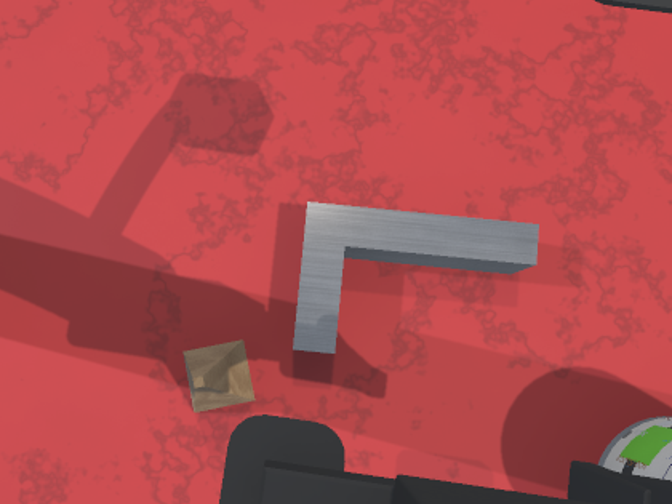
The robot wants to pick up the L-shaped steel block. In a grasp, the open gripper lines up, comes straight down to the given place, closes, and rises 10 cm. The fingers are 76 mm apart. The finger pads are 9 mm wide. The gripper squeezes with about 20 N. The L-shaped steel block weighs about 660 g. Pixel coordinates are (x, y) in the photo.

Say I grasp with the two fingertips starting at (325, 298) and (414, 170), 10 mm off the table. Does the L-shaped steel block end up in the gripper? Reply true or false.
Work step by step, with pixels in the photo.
Way in: a finger hits the L-shaped steel block at (316, 289).
Answer: false
